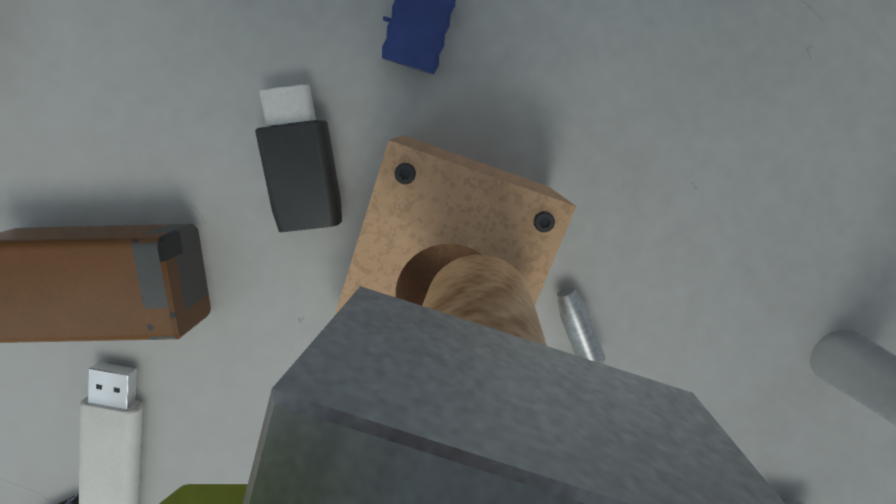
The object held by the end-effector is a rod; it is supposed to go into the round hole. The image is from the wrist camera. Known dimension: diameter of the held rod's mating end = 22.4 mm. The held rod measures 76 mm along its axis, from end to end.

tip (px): (478, 306)
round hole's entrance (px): (448, 295)
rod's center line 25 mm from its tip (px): (477, 356)
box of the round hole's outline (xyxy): [395, 243, 502, 344]
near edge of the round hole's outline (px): (445, 243)
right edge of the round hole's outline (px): (502, 292)
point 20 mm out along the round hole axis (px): (448, 331)
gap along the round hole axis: 10.1 mm
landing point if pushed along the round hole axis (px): (476, 290)
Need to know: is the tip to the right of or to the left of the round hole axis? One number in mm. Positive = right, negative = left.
+6.4
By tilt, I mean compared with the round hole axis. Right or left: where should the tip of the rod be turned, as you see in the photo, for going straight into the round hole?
left
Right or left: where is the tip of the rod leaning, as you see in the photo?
right
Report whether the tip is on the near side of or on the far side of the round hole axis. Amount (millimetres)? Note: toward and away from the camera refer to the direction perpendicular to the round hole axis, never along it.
0.9 mm to the near side
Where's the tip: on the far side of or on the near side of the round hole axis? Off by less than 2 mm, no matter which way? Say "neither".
neither
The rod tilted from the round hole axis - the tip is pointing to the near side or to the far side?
far side
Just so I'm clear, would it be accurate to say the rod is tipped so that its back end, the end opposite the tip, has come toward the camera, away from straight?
Yes
